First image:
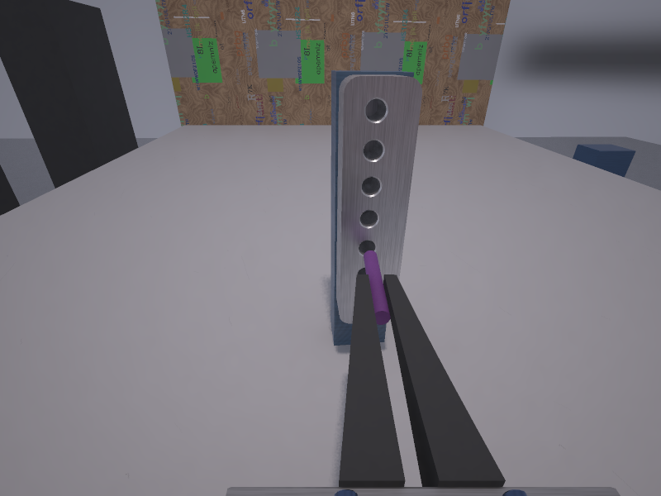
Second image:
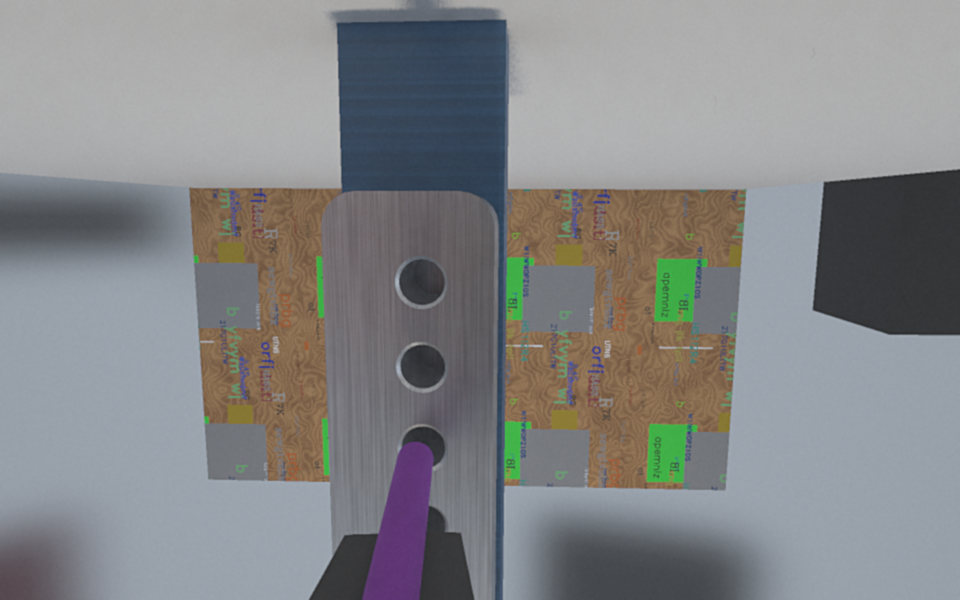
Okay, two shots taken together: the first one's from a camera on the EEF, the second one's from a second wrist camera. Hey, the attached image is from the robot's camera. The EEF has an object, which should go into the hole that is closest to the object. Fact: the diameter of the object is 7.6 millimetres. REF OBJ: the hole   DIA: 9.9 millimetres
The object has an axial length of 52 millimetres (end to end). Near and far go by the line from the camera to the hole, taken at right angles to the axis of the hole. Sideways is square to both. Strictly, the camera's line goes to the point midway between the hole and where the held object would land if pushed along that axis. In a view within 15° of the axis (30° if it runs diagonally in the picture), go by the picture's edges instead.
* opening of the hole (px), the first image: [367, 248]
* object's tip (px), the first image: [370, 256]
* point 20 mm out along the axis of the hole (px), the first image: [374, 267]
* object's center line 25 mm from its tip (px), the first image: [374, 281]
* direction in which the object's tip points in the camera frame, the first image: [0.00, -0.48, 0.88]
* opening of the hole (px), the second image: [422, 448]
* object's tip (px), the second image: [415, 459]
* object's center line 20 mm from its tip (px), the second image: [407, 505]
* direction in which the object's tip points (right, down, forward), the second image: [-0.03, -0.16, 0.99]
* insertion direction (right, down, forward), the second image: [0.08, -0.15, 0.99]
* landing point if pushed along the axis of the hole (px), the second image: [421, 445]
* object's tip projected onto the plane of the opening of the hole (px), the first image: [367, 249]
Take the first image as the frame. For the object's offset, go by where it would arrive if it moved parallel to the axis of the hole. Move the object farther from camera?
No
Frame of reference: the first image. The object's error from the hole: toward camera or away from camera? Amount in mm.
Away from camera, 0.8 mm.
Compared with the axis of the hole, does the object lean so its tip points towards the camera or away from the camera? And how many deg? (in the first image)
3° away
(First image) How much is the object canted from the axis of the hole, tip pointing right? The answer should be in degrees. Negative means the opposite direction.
5
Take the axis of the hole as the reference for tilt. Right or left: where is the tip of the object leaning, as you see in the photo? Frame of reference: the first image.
right
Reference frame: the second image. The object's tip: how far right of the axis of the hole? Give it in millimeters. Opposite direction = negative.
-0.6
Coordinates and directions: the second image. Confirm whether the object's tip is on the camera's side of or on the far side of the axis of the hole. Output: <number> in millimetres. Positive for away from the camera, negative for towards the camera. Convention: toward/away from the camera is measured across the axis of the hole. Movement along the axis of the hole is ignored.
-0.6
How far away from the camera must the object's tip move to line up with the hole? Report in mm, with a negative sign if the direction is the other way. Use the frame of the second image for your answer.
0.6
